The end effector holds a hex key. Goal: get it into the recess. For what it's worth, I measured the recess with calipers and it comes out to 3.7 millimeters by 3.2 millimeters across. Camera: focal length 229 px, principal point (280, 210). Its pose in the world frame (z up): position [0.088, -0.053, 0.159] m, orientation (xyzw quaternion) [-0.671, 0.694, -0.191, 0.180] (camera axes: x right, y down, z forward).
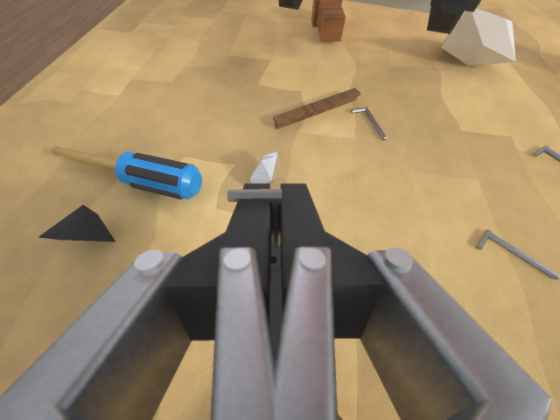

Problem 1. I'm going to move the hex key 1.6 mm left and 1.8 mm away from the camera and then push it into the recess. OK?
Yes. It's already straight, so go ahead.
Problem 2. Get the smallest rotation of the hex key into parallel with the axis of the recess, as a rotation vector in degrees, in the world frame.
[0, 0, 0]
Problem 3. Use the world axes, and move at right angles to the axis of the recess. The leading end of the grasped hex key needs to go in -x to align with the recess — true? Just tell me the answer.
No
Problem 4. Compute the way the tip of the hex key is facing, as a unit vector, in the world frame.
[0.01, 0.00, -1.00]
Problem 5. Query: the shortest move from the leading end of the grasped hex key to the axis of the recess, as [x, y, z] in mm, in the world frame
[1.8, 1.6, 0.0]
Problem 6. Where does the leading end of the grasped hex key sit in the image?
(276, 244)
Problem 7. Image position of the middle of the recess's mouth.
(273, 259)
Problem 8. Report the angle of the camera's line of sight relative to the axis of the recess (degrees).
18.2°
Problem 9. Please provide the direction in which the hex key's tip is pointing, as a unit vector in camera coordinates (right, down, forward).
[-0.01, 0.50, 0.87]
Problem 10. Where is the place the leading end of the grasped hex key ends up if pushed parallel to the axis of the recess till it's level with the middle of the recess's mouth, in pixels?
(276, 263)
